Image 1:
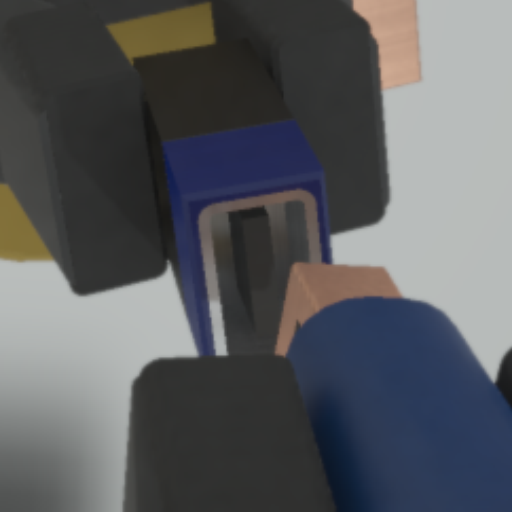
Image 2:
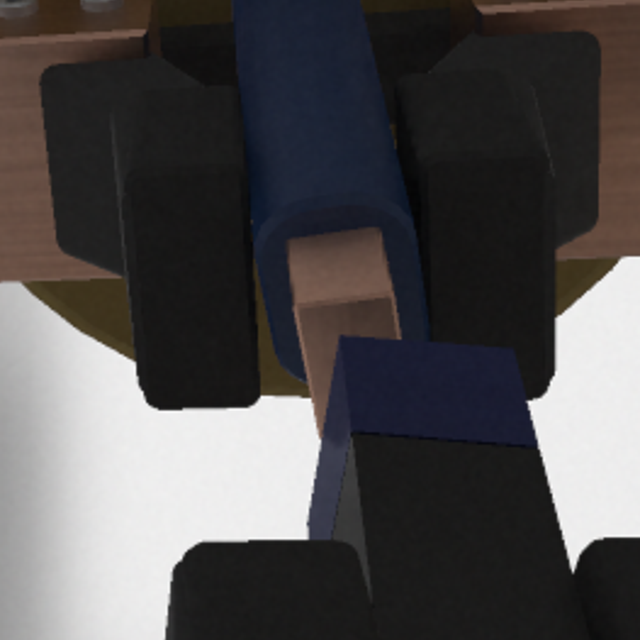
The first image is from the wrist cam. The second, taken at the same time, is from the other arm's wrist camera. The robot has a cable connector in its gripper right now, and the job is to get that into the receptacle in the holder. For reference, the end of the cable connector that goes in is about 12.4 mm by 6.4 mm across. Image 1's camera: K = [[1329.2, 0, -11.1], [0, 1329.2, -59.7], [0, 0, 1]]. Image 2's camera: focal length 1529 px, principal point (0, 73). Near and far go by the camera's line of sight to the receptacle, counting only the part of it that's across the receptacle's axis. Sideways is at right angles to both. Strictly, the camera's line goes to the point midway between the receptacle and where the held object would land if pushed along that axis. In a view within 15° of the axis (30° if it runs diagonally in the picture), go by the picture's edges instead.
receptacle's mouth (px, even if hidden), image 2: (404, 435)
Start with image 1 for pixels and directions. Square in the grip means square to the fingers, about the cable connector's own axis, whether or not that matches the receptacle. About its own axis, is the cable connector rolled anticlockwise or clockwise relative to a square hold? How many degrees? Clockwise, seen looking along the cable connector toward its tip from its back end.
clockwise, 6°
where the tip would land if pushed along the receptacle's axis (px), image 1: (297, 288)
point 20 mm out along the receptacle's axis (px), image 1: (349, 483)
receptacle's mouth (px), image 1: (265, 283)
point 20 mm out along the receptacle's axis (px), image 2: (371, 234)
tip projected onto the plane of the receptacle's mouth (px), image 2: (365, 442)
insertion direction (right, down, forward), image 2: [-0.10, 0.53, -0.84]
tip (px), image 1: (322, 343)
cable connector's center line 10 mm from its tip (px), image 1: (373, 445)
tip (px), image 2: (355, 371)
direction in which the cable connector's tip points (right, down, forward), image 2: [-0.08, 0.53, -0.84]
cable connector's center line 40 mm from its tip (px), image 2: (303, 54)
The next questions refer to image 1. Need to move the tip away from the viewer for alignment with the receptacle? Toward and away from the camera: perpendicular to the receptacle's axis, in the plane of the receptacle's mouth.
no
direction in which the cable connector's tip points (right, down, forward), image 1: [-0.06, -0.32, 0.94]
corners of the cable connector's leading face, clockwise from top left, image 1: (291, 260), (386, 264), (352, 421), (261, 418)
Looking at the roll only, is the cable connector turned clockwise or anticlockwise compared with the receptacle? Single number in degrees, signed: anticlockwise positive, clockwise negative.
-15
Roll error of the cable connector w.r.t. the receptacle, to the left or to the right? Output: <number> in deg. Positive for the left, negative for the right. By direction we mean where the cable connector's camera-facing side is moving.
-15
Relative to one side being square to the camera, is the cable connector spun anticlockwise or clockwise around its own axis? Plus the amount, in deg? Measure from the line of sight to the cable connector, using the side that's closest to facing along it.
clockwise, 32°
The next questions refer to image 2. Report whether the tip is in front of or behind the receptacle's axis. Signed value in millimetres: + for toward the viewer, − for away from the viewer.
-0.3
